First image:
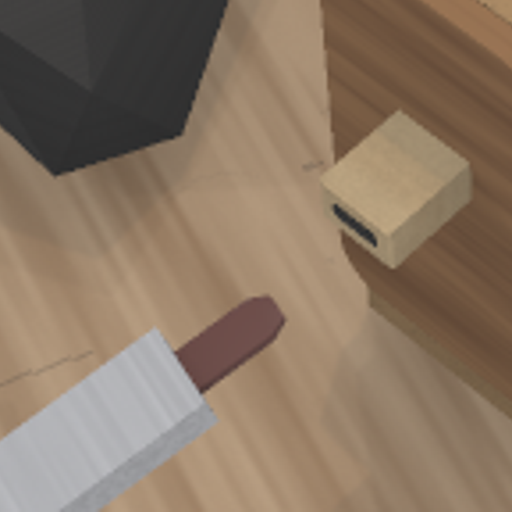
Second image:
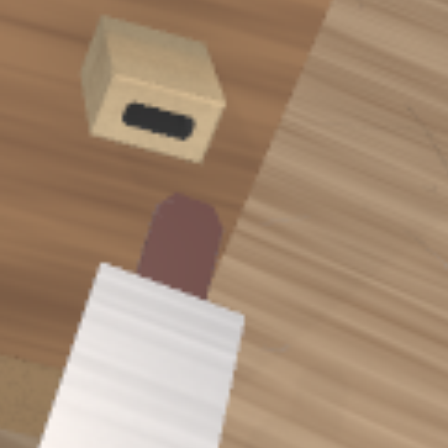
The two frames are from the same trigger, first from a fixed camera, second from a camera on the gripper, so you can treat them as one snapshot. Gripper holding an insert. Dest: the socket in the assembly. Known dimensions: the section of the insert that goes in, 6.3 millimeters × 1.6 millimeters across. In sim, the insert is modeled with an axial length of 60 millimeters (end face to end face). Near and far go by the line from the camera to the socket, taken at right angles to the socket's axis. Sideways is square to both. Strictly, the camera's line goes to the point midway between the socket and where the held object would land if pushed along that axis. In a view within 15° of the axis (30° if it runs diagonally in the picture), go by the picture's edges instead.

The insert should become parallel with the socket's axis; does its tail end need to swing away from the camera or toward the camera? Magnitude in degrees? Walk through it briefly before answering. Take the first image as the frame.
If it were straight, the insert would be seen about 69° from end-on
It's seen about 90° from end-on
Its tail end leans 90 - 69 = 21° away from the camera, so its tip points toward the camera
So: Toward, 21°

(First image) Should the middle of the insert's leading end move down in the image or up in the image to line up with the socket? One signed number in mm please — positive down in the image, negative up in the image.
-1.3

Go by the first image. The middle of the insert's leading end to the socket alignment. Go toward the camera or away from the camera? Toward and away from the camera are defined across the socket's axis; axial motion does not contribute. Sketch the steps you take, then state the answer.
The first image: tip at (278, 306), socket at (354, 225)
The second image: tip at (193, 202), socket at (158, 121)
Let g be the gap along the axis, d the offset away from the first image's camera, and s the offset downward in the first image
s ≈ 1.3 mm
In the first image it looks 13.1 mm out along the axis: 0.92 g + 0.38 d = 13.1
In the second image it looks 1.2 mm across the axis (right is positive): -0.87 d + 0.5 s = 1.2
Solving: g = 14.5 mm, d = -0.6 mm
So: Away
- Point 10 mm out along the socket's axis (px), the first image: (296, 276)
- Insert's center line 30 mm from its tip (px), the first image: (70, 459)
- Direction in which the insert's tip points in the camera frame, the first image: [0.81, -0.57, 0.16]
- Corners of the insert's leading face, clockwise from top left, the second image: (175, 191), (214, 206), (211, 213), (172, 199)
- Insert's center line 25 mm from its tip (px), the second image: (134, 418)
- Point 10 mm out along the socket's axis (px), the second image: (172, 173)
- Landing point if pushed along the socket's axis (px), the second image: (171, 124)
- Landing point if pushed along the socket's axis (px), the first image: (363, 231)
